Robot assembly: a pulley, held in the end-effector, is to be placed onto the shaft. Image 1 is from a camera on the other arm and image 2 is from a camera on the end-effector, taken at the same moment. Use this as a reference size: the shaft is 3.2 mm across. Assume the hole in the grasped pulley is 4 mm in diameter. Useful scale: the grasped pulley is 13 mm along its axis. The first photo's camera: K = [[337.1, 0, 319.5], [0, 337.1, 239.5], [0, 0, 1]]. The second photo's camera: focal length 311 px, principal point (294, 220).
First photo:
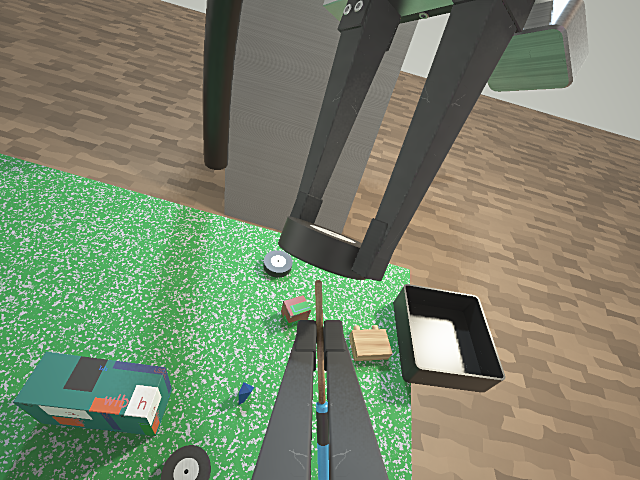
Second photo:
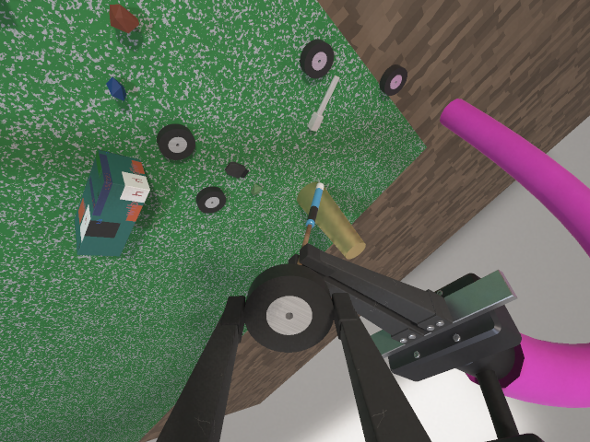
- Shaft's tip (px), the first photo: (318, 280)
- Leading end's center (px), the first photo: (322, 260)
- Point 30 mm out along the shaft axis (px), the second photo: (279, 339)

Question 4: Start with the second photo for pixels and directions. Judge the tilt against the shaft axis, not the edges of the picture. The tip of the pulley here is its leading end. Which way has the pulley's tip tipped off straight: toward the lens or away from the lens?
Away from the lens, by 21°.

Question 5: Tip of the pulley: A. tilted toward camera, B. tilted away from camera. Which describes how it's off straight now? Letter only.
B
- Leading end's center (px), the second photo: (288, 300)

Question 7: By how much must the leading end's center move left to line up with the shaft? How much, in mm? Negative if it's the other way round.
-0.5
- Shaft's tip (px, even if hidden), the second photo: (292, 291)
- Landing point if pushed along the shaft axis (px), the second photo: (292, 288)
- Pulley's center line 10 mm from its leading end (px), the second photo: (289, 311)

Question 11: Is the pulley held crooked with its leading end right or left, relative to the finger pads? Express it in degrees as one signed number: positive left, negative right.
0

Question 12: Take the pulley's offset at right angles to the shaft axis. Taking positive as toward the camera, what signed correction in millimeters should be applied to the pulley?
-2.5 mm

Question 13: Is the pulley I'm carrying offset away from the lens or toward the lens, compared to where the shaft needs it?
It's offset toward the lens.
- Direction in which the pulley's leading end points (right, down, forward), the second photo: [-0.03, -0.32, 0.95]
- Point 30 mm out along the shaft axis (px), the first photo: (316, 214)
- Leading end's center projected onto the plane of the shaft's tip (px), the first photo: (322, 279)
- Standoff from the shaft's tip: 8.6 mm
